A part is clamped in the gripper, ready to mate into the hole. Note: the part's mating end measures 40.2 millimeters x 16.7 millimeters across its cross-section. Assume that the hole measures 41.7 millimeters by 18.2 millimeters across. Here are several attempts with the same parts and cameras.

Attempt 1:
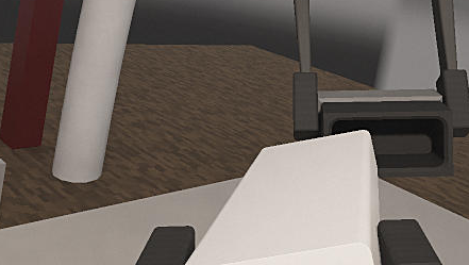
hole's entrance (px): (388, 144)
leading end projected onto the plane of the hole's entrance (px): (317, 154)

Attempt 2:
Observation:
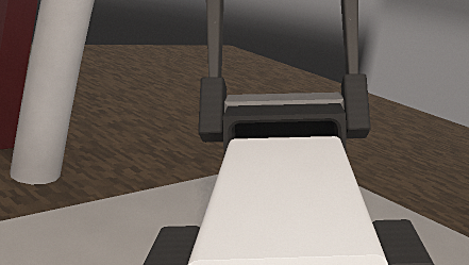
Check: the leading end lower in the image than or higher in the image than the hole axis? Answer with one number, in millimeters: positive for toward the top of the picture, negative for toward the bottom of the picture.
0.0
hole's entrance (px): (285, 146)
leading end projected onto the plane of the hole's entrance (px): (285, 146)

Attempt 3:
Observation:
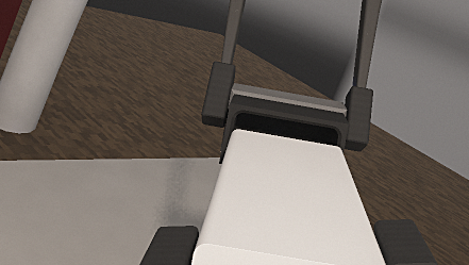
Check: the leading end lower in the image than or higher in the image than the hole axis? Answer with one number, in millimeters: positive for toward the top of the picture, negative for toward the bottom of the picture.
0.2
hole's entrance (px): (284, 143)
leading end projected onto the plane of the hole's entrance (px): (283, 143)

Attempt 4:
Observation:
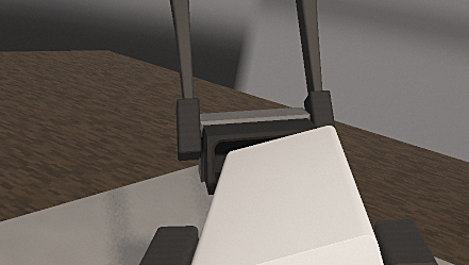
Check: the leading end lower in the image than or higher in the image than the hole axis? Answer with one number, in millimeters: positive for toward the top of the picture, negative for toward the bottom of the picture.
11.2
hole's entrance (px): (264, 160)
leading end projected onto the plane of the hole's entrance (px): (265, 134)

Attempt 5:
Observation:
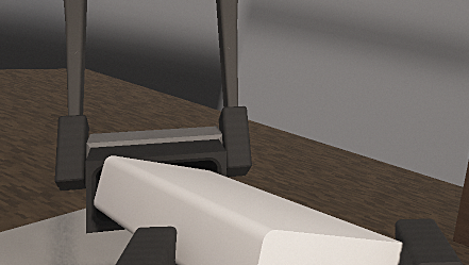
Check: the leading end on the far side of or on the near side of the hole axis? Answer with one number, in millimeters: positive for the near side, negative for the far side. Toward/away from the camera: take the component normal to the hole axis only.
3.5
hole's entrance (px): (158, 191)
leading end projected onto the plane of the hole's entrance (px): (156, 181)

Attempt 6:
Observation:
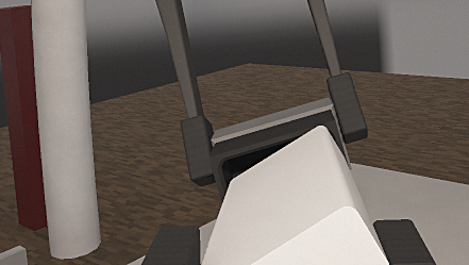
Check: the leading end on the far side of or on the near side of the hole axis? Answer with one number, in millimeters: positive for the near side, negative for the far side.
0.5
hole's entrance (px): (281, 170)
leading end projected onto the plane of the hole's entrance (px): (287, 169)

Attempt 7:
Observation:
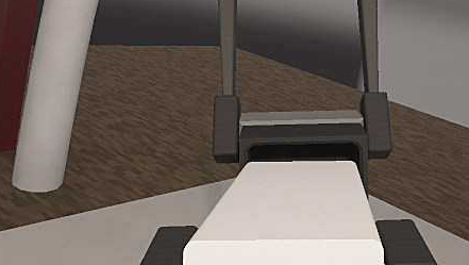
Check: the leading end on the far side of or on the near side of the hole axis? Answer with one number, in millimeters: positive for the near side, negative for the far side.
-2.6
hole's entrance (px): (304, 169)
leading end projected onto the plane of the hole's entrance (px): (300, 176)

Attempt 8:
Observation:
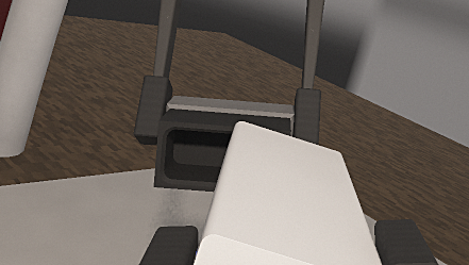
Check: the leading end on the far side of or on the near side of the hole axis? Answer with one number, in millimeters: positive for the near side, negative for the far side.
4.9
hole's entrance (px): (222, 159)
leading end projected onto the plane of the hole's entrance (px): (283, 155)
